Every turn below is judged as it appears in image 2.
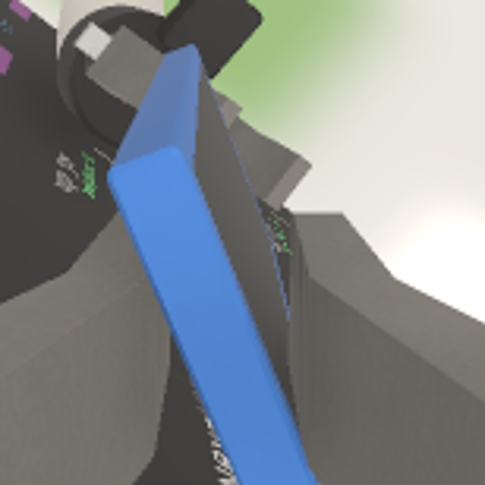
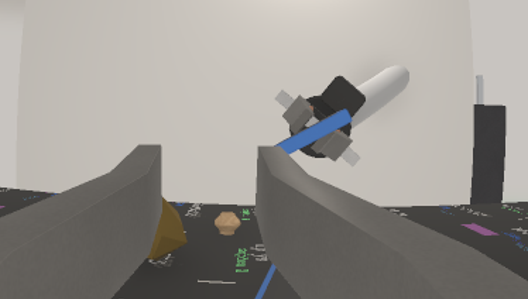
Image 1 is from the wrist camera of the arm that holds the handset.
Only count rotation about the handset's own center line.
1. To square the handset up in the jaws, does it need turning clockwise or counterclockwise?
counterclockwise

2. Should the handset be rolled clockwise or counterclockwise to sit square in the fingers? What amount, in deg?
counterclockwise, 22°
